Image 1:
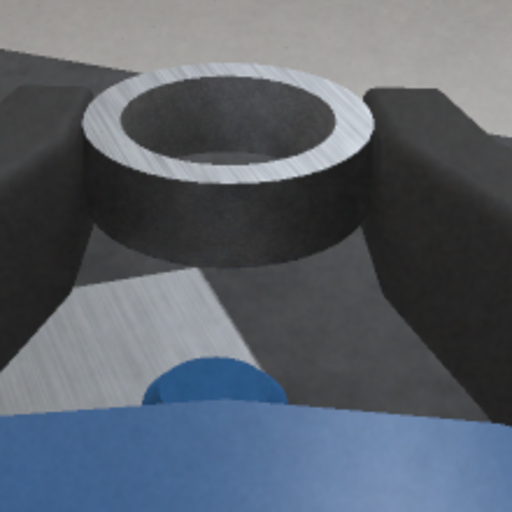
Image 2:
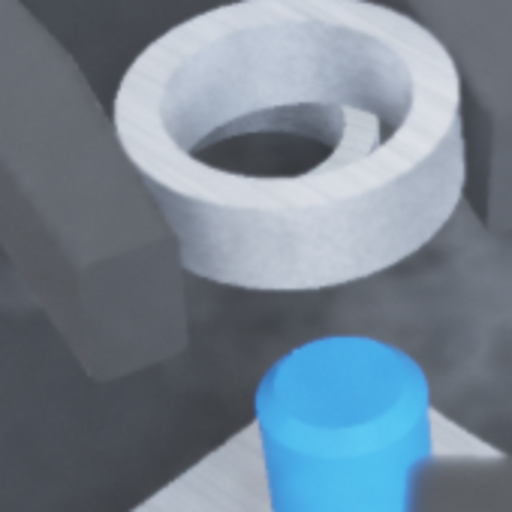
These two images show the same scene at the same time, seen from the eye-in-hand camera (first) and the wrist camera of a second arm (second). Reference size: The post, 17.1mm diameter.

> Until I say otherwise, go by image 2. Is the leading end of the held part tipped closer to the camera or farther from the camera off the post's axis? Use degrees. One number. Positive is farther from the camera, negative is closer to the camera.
0

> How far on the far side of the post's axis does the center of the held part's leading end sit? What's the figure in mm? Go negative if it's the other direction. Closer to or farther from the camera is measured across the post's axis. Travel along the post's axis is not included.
1

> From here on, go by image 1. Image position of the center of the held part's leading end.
(227, 197)

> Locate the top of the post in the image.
(214, 388)

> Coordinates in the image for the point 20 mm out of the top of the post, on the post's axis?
(215, 238)

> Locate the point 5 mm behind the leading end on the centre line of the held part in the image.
(227, 156)

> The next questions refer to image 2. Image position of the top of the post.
(340, 382)

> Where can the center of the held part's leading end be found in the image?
(297, 179)

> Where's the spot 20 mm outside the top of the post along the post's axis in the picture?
(321, 229)

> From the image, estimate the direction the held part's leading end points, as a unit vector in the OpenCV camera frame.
[0.02, 0.69, 0.73]

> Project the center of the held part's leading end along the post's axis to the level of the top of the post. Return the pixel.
(322, 379)

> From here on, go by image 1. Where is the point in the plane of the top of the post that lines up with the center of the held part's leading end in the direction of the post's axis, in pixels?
(226, 394)
